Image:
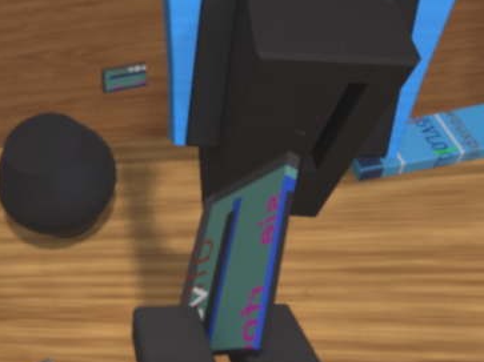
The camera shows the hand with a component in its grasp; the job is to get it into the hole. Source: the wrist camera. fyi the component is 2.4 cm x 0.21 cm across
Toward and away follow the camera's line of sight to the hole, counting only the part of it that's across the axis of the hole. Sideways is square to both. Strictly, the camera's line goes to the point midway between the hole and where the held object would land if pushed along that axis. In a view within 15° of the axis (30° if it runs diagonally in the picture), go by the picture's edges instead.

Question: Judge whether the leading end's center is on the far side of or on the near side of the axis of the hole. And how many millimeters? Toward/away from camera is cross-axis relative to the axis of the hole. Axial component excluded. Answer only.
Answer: Near side, 12.3 mm
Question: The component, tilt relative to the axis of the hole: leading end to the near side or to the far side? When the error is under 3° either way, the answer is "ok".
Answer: Near side
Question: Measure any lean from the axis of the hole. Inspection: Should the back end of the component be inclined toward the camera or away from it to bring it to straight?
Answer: The back end should be inclined 4° toward the camera.
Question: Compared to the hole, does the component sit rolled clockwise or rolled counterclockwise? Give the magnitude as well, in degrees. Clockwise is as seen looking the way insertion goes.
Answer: Clockwise, 22°
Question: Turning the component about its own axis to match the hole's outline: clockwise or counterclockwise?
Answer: Counterclockwise
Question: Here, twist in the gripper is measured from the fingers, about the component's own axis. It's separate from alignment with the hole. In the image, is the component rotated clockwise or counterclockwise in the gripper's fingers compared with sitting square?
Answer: clockwise
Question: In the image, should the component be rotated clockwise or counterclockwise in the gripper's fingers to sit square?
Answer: counterclockwise
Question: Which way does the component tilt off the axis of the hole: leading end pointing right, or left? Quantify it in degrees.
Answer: Right, 16°
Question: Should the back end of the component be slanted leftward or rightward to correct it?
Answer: It should be slanted rightward.
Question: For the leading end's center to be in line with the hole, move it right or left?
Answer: Right
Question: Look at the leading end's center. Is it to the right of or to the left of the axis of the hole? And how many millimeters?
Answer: Left, 15.8 mm
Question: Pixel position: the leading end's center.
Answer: [247, 179]
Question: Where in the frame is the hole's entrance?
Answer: [331, 131]
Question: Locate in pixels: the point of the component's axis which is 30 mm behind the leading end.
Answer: [212, 341]
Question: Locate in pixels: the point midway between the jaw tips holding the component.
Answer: [208, 319]
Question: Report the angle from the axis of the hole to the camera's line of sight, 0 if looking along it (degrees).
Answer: 49°
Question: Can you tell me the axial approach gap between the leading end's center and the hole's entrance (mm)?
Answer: 17.7 mm
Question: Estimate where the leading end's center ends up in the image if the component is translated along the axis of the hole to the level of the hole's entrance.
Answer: [238, 109]
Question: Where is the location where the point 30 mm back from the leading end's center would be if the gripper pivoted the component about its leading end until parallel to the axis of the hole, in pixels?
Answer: [268, 340]
